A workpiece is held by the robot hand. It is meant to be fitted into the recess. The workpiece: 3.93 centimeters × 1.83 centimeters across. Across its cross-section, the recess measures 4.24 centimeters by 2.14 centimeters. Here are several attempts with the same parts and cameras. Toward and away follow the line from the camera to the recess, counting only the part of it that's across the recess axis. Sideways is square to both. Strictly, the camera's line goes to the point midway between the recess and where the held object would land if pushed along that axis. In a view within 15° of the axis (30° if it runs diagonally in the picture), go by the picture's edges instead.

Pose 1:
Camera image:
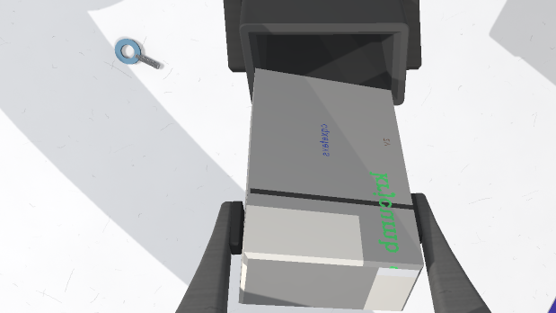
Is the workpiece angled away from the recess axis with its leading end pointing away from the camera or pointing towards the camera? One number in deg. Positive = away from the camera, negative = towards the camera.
0

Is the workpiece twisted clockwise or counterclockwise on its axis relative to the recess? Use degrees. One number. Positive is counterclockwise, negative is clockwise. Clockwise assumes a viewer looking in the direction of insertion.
-12

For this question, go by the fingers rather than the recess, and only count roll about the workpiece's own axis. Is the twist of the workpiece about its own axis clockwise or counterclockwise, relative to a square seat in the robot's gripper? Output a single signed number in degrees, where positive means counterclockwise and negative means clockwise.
-12
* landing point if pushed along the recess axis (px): [318, 69]

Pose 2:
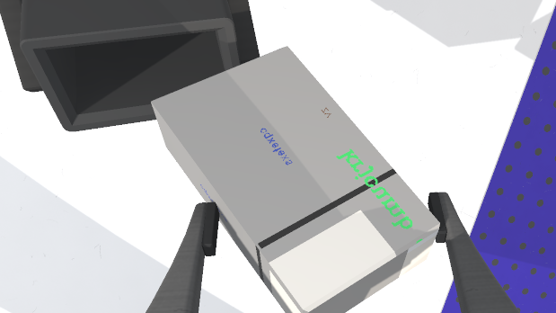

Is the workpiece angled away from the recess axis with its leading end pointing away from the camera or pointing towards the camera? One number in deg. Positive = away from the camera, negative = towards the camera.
-7

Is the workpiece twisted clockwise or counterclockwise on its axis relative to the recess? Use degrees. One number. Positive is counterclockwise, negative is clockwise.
0

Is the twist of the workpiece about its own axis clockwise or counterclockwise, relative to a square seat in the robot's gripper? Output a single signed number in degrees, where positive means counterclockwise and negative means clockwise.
-4
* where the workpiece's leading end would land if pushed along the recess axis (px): [219, 69]

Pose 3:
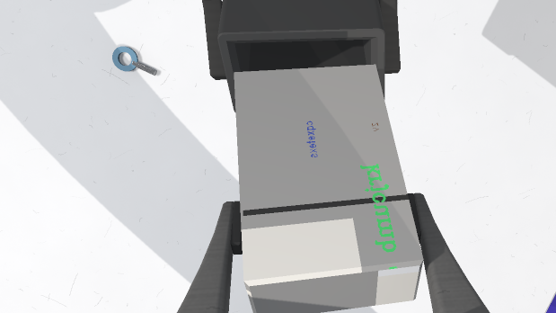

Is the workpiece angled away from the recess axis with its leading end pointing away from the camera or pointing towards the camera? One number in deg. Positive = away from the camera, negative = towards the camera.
-6

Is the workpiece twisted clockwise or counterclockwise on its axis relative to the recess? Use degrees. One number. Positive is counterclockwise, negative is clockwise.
-1

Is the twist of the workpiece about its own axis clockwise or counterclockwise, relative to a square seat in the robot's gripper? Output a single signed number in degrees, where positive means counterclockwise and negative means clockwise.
0
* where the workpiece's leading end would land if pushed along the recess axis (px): [306, 52]

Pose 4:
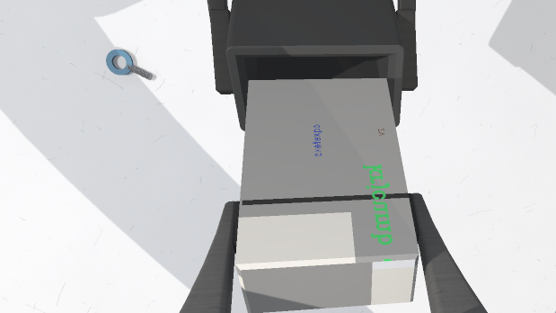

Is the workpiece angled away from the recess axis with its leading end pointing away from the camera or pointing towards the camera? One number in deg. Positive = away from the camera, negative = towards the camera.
0

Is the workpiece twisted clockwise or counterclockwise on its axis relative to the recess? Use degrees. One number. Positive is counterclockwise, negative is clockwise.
0

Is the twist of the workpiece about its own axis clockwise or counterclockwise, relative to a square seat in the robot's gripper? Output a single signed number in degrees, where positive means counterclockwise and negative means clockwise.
0
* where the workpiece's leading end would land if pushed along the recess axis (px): [319, 91]

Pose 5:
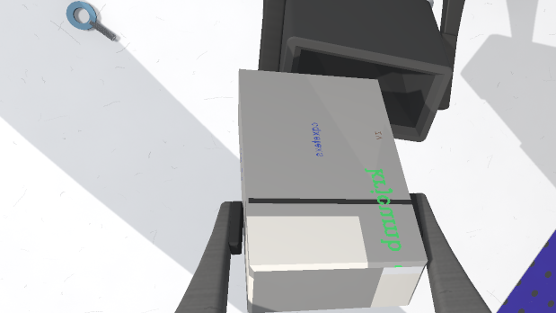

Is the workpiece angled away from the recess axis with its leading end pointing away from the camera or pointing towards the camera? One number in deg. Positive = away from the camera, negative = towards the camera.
-3

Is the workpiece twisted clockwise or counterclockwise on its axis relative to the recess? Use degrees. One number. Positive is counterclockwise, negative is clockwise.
4

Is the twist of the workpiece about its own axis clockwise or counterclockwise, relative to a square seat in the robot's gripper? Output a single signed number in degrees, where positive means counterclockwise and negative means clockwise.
-9
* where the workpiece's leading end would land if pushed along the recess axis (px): [306, 84]

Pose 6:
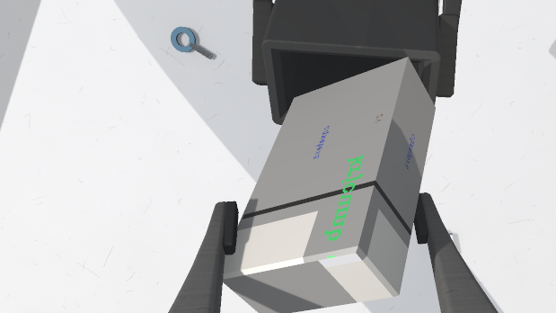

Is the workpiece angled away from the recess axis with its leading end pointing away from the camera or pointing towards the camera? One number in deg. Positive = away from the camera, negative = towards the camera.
-2

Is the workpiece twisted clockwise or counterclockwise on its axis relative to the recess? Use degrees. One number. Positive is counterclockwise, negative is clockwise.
31

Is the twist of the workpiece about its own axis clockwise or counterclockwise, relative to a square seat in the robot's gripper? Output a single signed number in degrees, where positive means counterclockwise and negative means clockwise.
31
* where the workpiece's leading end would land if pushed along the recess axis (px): [365, 91]

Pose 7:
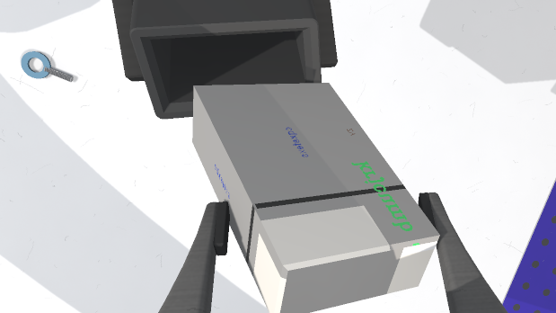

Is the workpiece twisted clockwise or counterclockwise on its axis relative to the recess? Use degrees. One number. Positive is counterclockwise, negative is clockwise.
-13

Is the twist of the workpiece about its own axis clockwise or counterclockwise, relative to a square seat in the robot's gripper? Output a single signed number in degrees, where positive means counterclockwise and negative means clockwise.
-13
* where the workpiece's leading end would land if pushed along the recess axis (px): [257, 83]

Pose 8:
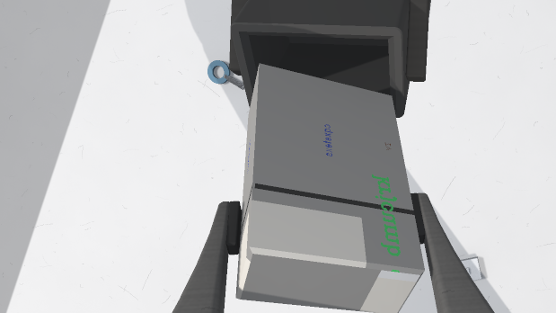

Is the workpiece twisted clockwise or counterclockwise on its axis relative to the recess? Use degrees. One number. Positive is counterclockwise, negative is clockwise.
-22

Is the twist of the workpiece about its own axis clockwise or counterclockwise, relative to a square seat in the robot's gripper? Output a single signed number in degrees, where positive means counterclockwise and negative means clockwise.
-17
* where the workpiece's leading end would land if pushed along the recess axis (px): [327, 84]
